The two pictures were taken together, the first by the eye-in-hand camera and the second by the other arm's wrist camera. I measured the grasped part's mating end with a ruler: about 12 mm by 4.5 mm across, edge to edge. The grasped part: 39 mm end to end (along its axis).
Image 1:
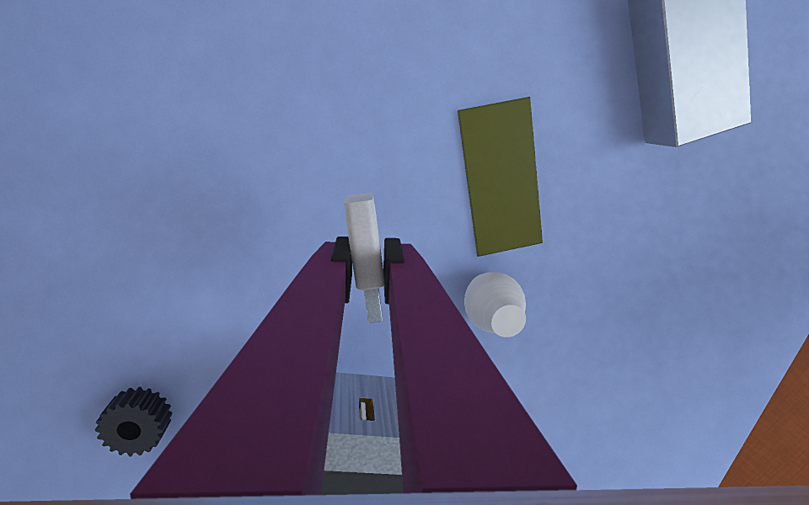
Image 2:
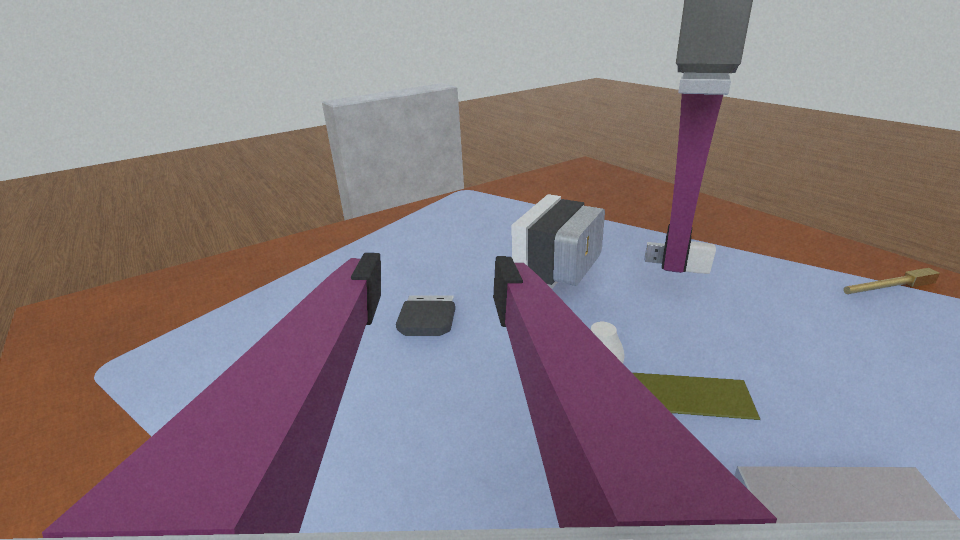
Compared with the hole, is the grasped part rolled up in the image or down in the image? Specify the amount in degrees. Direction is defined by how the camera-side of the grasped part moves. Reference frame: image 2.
3.1° up
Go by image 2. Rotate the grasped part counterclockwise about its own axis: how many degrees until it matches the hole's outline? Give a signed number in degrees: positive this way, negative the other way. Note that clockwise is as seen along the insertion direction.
3.1
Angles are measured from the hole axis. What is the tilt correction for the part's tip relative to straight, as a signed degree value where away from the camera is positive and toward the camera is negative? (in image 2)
+16.2°
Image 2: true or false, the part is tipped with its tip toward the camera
true
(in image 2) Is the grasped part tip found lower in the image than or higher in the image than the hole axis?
higher
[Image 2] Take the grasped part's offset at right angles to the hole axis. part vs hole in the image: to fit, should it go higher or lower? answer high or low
low
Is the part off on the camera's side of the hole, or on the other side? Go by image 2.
the other side
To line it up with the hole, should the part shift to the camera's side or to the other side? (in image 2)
the camera's side
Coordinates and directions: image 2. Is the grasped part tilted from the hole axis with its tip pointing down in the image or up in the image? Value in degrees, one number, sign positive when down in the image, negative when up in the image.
4.4
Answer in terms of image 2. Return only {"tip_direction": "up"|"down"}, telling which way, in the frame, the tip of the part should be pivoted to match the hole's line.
{"tip_direction": "up"}
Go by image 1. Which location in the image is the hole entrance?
(366, 409)
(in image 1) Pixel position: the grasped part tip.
(375, 315)
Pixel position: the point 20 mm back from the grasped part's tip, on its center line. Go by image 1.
(367, 256)
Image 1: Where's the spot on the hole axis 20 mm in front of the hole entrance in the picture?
(375, 358)
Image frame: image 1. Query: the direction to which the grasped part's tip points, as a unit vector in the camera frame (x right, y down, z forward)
[0.11, 0.96, 0.26]
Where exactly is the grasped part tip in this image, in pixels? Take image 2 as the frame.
(645, 251)
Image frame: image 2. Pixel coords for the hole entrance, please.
(587, 245)
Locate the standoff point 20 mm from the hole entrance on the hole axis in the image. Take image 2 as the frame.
(617, 251)
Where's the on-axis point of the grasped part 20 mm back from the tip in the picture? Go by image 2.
(679, 255)
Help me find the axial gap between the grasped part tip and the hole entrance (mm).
37
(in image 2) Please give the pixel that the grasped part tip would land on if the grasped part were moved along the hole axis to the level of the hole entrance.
(588, 241)
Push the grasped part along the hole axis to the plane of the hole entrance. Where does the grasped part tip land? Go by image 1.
(358, 411)
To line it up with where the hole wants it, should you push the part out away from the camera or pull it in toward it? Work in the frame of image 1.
Push out
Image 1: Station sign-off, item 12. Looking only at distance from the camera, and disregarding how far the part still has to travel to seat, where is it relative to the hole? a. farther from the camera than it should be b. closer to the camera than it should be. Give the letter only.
b
